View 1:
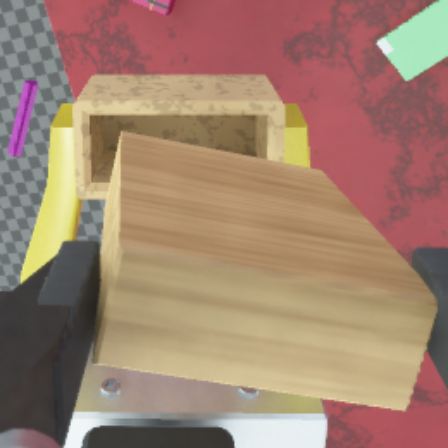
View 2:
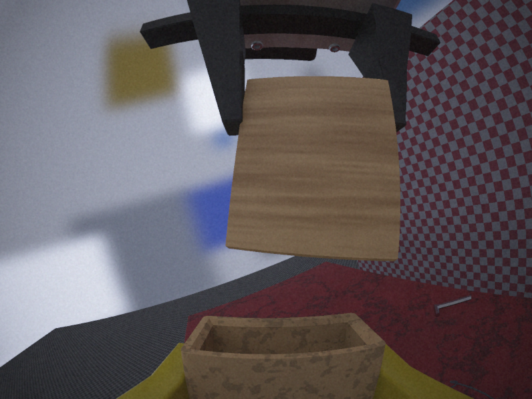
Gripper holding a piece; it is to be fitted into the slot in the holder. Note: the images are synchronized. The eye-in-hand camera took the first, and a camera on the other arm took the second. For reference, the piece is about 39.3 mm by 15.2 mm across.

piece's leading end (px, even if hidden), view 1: (213, 187)
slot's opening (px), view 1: (178, 151)
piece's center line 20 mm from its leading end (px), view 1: (231, 233)
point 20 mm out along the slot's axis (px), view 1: (178, 186)
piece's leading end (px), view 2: (311, 254)
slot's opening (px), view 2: (283, 334)
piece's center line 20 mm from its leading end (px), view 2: (316, 176)
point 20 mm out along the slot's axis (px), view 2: (284, 261)
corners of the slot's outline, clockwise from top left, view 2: (212, 320), (347, 317), (369, 341), (197, 346)
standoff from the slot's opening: 21.5 mm
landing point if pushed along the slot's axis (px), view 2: (308, 332)
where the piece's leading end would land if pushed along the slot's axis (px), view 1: (208, 149)
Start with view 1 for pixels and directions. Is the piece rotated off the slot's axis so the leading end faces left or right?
left
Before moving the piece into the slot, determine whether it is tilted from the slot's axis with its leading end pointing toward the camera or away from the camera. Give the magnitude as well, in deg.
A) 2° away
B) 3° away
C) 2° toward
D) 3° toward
A
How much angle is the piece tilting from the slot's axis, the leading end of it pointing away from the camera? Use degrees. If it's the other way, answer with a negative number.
+2
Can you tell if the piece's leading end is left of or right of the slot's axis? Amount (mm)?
6.7 mm right
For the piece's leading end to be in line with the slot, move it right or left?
left
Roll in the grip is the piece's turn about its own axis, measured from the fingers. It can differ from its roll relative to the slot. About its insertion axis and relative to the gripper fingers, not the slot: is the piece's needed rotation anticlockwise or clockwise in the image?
anticlockwise
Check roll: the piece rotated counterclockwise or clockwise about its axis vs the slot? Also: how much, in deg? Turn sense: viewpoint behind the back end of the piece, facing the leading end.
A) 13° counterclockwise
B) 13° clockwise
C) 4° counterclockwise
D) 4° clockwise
B
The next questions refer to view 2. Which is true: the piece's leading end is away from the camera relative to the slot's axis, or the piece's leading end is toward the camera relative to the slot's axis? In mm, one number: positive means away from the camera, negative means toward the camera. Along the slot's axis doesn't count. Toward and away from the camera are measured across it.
+1.4
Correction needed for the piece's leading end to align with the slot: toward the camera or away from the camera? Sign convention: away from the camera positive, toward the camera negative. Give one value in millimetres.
-1.4
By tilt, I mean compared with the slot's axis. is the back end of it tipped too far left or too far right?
right
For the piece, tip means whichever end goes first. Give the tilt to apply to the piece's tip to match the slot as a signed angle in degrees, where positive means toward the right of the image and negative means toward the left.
+5°
